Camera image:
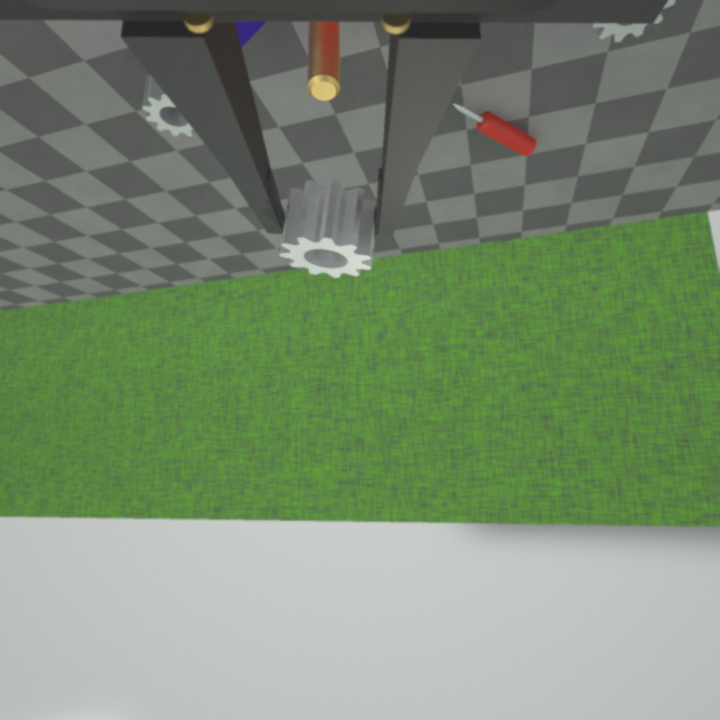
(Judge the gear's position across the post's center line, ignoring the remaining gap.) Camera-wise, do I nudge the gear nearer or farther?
nearer
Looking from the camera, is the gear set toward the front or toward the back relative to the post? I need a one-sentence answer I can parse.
It is set toward the back.
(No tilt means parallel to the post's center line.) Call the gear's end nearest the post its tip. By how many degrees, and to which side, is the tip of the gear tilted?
7° to the right
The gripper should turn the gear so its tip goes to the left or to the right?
So the tip goes to the left.
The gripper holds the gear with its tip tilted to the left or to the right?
The tip is tilted to the right.
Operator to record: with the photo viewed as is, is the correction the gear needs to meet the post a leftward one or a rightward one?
Leftward
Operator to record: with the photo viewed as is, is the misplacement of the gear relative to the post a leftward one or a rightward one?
Rightward
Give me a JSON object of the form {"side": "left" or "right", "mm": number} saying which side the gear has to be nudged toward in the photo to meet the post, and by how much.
{"side": "left", "mm": 3.7}
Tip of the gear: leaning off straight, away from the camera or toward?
Toward
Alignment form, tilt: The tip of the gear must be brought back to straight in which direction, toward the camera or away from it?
The tip must be brought back 2° away from the camera.
